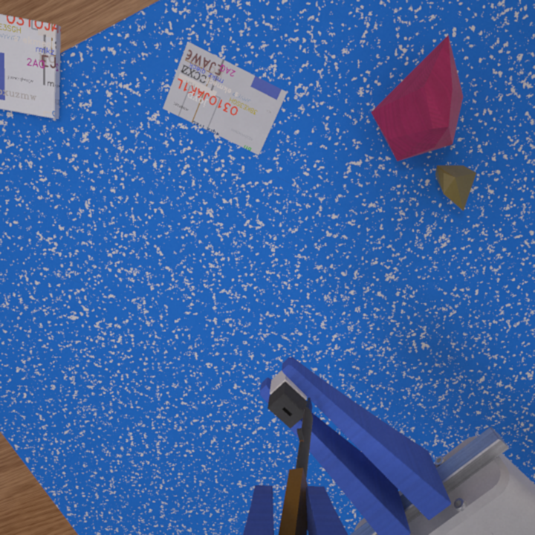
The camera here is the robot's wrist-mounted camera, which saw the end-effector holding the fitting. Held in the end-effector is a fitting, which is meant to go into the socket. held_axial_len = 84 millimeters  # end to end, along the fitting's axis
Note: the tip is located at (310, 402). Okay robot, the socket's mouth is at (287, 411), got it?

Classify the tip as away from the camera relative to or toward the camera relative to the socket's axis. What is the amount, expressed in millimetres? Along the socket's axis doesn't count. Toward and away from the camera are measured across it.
4.5 mm toward
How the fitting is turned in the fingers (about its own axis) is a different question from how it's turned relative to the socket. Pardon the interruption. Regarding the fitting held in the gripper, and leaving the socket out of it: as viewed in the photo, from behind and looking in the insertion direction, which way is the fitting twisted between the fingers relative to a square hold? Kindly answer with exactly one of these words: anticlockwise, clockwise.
anticlockwise
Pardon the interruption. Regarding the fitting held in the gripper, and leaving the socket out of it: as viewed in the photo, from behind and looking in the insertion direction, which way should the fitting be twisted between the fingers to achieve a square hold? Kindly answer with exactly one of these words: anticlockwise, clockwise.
clockwise
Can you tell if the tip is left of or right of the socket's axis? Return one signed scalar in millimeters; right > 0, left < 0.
8.3
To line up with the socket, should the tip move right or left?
left
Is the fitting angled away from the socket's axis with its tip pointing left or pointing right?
right
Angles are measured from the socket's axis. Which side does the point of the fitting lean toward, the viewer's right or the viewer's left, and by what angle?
The viewer's right, 4.9°
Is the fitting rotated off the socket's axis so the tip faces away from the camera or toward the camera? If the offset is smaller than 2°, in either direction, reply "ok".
ok
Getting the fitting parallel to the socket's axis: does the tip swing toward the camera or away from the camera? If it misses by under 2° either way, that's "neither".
neither
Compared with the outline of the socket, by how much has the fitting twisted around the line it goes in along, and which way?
Clockwise, 32.2°.
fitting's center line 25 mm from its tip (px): (304, 446)
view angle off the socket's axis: 31.9°
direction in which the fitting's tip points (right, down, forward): [0.16, -0.25, 0.95]
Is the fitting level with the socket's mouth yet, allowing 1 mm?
yes
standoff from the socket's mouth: 0.2 mm
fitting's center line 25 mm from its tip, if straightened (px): (311, 445)
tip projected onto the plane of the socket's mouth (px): (310, 401)
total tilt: 5.1°
